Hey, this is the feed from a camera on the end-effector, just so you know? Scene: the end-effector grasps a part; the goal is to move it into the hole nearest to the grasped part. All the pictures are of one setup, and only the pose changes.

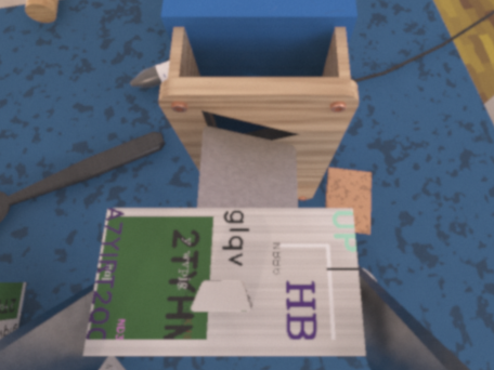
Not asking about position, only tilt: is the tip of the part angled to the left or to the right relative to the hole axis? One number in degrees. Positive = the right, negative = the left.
0
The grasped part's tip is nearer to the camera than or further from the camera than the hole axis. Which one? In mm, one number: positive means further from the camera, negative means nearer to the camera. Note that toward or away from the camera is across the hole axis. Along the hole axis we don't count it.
0.0

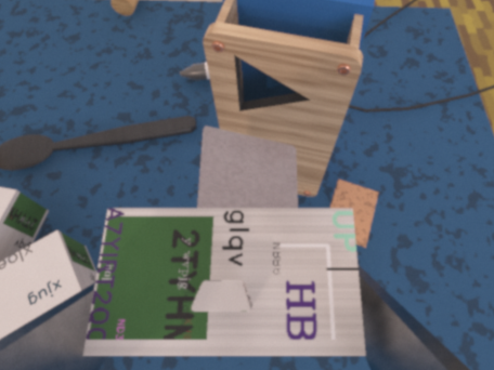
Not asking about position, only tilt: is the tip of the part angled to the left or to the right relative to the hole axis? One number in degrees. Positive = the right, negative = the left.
-14
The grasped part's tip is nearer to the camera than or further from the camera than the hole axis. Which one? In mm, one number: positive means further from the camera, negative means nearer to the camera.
-9.3

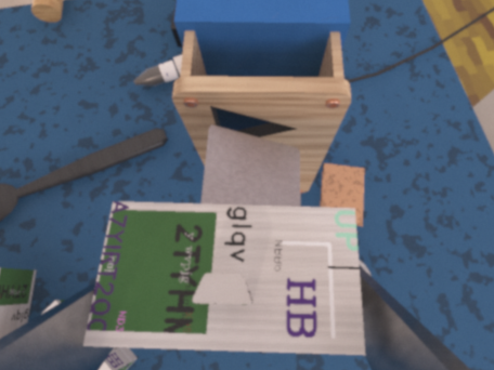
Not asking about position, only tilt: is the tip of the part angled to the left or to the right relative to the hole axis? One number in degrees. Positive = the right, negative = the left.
2
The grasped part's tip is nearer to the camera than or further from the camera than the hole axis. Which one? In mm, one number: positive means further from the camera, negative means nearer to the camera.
-8.0

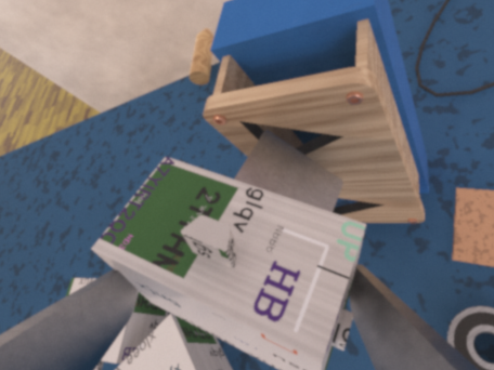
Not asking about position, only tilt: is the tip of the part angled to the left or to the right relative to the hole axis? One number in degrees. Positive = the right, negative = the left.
17
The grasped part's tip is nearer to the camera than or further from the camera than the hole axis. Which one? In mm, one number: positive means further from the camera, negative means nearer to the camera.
5.3

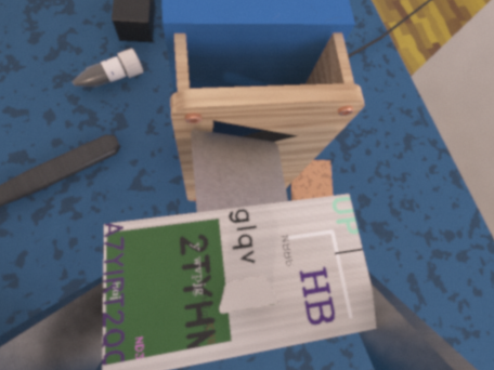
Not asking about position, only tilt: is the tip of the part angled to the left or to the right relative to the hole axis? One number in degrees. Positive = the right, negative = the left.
-1
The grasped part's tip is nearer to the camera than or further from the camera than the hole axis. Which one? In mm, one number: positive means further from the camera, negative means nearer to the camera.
-0.7
